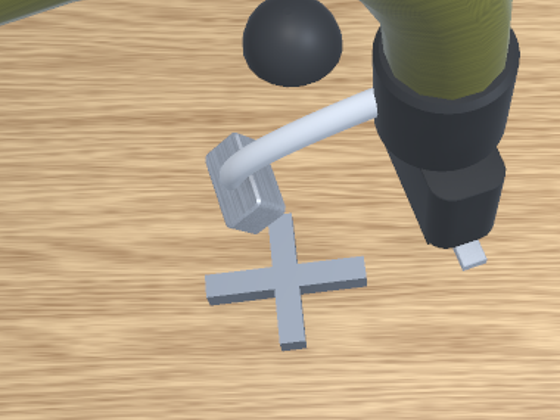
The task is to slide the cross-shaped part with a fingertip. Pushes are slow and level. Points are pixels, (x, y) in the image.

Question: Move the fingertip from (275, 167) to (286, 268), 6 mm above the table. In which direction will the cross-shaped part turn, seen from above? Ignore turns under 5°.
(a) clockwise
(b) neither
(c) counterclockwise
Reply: b

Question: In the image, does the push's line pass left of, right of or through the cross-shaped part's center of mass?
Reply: Through it

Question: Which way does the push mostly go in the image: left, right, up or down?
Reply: down
